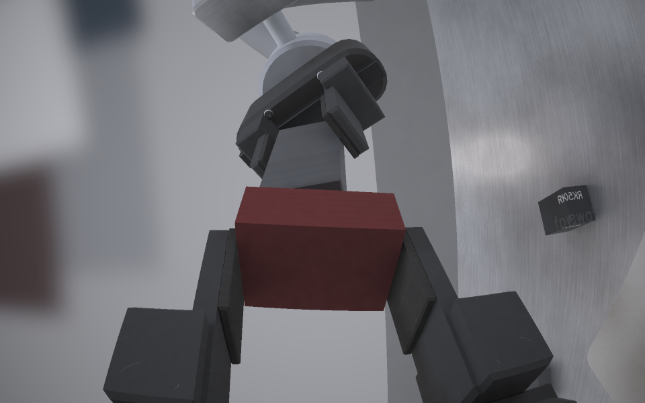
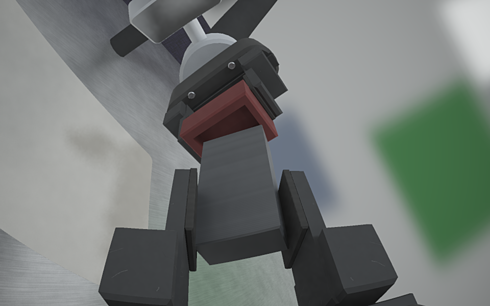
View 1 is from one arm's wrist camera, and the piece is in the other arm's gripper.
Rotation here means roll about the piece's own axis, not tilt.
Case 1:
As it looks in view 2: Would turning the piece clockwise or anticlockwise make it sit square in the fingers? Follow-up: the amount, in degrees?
24° clockwise
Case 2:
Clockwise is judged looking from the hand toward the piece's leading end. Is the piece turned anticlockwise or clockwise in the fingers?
anticlockwise
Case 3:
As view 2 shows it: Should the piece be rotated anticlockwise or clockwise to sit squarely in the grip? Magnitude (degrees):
24° clockwise
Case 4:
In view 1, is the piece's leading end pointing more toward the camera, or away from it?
toward
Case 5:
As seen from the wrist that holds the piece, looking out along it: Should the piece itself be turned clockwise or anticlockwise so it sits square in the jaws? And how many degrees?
24° clockwise
